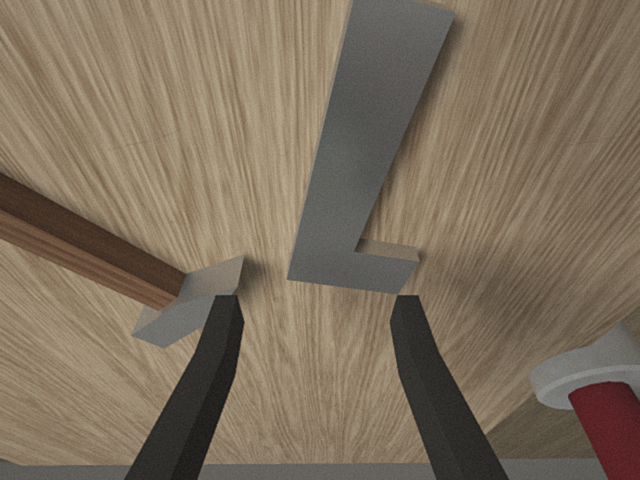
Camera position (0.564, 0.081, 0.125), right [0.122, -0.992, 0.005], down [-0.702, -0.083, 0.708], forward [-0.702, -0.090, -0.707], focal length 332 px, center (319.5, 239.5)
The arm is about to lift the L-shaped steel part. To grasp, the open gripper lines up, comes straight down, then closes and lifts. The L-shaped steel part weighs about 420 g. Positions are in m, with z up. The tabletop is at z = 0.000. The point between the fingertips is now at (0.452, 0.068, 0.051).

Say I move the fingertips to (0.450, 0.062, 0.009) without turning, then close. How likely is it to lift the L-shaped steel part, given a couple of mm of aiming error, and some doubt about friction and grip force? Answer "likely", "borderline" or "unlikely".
borderline

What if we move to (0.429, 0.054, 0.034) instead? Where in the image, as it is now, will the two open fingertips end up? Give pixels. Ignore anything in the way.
(277, 307) and (401, 307)

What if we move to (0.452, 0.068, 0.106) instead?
(209, 477) and (424, 476)

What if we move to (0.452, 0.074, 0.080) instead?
(206, 380) and (386, 379)

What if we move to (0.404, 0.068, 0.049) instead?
(246, 359) and (365, 359)
